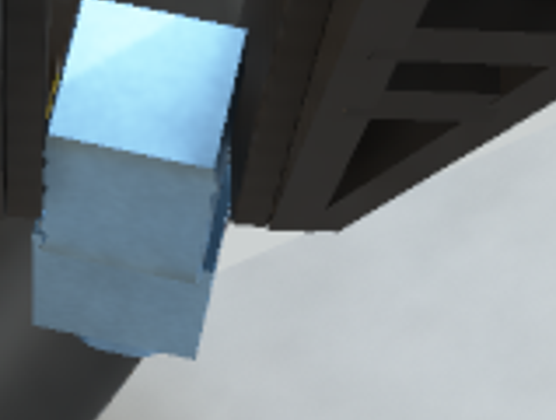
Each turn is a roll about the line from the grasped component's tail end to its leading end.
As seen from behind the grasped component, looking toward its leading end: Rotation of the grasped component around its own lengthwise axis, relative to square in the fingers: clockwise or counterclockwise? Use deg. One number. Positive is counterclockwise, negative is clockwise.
-11
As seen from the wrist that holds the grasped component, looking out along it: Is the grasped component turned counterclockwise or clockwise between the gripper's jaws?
clockwise
